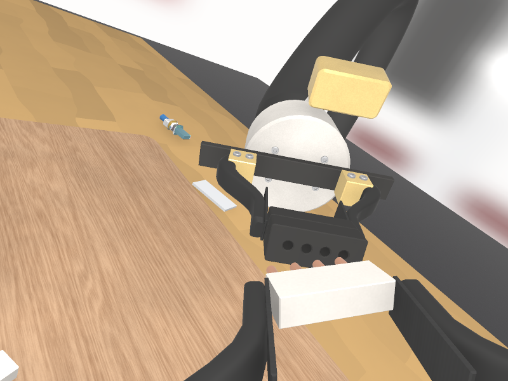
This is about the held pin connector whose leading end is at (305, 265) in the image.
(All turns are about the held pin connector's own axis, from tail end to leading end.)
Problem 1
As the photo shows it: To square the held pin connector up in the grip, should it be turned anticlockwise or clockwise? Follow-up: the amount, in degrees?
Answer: 0.4 degrees clockwise
